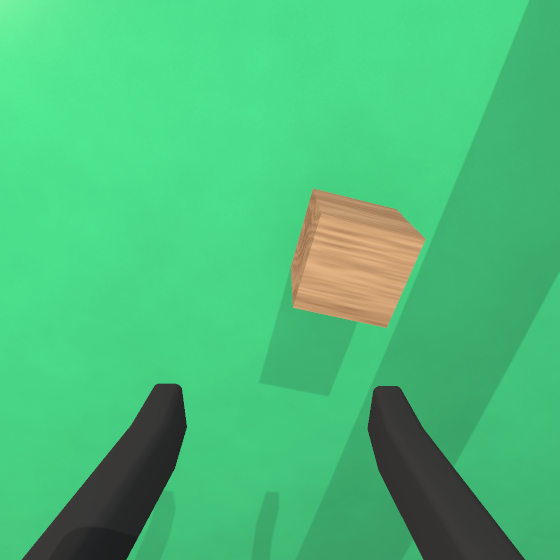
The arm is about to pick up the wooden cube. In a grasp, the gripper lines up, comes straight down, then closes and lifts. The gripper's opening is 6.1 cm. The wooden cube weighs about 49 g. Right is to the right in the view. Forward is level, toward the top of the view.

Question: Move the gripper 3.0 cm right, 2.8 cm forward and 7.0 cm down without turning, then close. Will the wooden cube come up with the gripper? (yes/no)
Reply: yes
